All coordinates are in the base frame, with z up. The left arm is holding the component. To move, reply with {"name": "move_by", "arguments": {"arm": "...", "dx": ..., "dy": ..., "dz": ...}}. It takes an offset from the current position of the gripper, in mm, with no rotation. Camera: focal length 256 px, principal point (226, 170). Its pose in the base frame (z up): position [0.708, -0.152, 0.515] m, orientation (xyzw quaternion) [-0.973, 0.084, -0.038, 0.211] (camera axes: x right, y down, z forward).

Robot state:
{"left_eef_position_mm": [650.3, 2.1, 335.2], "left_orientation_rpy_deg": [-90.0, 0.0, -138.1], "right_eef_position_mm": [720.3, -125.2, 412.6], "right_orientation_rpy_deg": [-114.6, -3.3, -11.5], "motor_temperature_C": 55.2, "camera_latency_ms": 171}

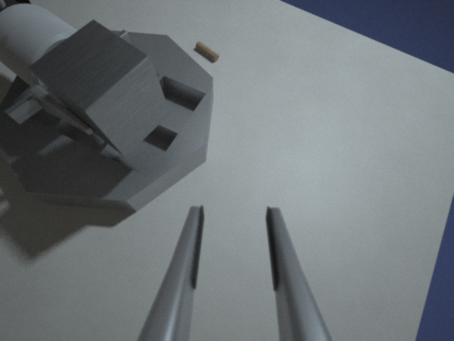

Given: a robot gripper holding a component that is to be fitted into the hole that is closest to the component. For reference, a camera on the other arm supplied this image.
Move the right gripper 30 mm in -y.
{"name": "move_by", "arguments": {"arm": "right", "dx": 0.0, "dy": -30.0, "dz": 0.0}}
